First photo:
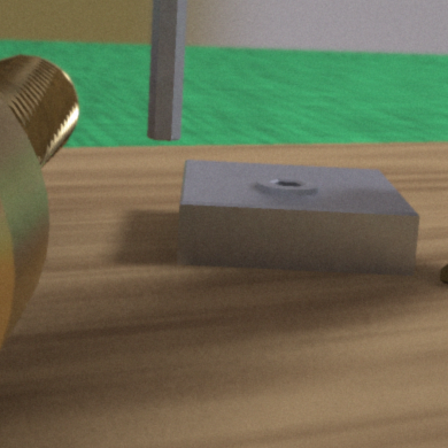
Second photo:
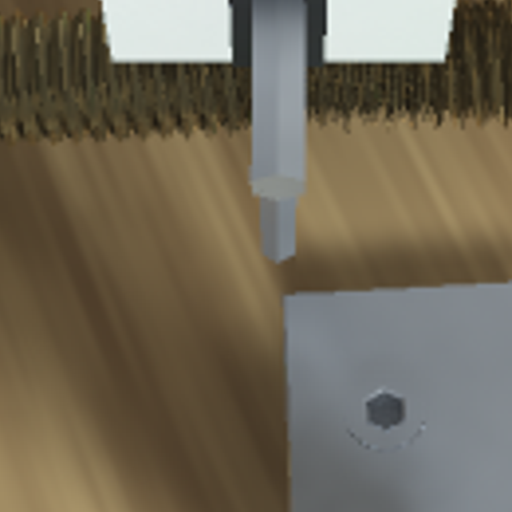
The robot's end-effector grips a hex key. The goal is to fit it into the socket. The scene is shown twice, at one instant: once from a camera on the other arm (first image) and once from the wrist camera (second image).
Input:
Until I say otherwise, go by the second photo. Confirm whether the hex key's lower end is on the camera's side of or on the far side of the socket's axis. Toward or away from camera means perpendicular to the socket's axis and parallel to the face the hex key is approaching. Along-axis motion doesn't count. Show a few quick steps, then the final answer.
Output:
The second photo: lower end at (278, 246), socket at (385, 409)
The first photo: lower end at (163, 139), socket at (288, 182)
Let g be the gap along the axis, d the offset away from the second photo's camera, and s the offset to the right in the second photo
s ≈ -12.6 mm
In the second photo it looks 21.7 mm out along the axis: 0.29 g + 0.95 d + 0.09 s = 21.7
In the first photo it looks 5.3 mm out along the axis: 0.98 g - 0.03 d + 0.21 s = 5.3
Solving: g = 8.8 mm, d = 21.4 mm
Answer: Far side
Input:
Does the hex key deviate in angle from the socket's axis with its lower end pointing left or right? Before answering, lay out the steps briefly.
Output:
Lower end at (278, 246)
50 mm back along its center line: (278, 66)
If it were straight, that would be at (252, 67)
The difference has a component of 25.7 px right
At about 9.35 px/mm, that's 25.7 / 9.35 = 2.7 mm
Its back end leans asin(2.7 / 50) = 3° that way, so its lower end points left
Answer: Left
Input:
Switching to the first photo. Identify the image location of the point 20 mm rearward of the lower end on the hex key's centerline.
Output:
(169, 7)
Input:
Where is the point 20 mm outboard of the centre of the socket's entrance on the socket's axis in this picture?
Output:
(296, 65)
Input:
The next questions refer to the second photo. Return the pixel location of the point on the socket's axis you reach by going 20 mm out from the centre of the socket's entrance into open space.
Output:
(385, 362)
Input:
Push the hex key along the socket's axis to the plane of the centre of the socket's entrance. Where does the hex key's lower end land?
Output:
(281, 269)
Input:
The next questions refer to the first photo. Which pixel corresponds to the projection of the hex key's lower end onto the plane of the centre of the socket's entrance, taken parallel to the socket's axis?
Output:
(161, 193)
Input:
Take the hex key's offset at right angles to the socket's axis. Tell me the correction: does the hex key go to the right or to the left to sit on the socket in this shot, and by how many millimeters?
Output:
To the right, 20.5 millimeters
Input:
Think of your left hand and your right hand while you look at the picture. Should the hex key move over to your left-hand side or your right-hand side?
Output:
It should move over to the right-hand side.
